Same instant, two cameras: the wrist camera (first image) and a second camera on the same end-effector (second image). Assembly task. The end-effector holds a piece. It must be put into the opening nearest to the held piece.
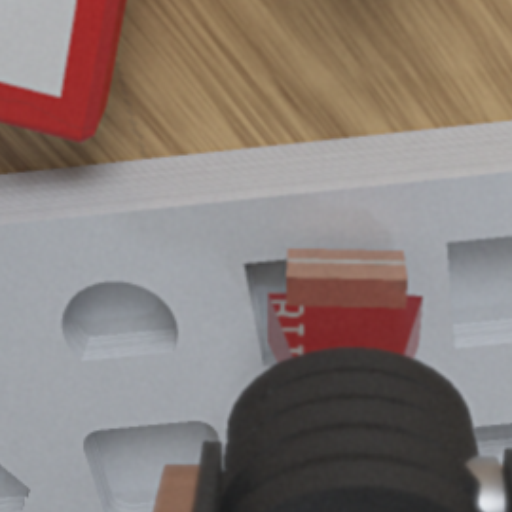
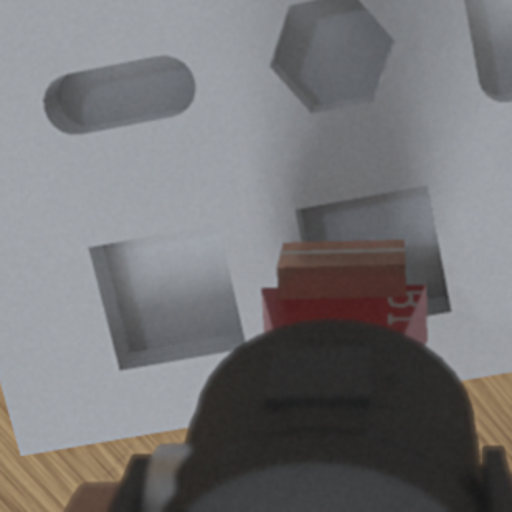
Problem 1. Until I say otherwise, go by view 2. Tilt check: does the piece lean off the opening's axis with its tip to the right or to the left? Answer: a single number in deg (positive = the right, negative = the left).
1
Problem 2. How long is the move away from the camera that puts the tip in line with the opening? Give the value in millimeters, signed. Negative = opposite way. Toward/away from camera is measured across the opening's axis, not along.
-4.1
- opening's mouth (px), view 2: (373, 261)
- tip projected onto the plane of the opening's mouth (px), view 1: (343, 288)
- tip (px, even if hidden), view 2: (346, 294)
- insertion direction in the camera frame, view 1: [-0.02, -0.55, 0.83]
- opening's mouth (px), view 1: (315, 310)
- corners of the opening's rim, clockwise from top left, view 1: (243, 263), (371, 250), (384, 354), (263, 366)
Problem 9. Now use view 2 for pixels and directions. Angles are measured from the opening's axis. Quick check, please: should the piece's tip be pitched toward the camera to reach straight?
No
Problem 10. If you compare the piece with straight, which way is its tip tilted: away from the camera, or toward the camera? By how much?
Toward the camera, 4 degrees
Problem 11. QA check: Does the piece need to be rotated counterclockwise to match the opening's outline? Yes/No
Yes
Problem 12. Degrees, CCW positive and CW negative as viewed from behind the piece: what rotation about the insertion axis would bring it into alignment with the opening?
9°
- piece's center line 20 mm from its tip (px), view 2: (339, 367)
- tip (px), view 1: (343, 296)
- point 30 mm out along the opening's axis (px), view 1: (312, 446)
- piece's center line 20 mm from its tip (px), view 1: (347, 374)
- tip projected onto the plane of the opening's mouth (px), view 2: (346, 289)
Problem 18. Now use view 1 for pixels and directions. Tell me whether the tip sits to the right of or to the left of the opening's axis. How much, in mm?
3.9 mm right
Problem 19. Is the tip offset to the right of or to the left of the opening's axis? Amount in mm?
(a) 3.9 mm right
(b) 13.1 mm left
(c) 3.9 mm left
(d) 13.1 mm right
a
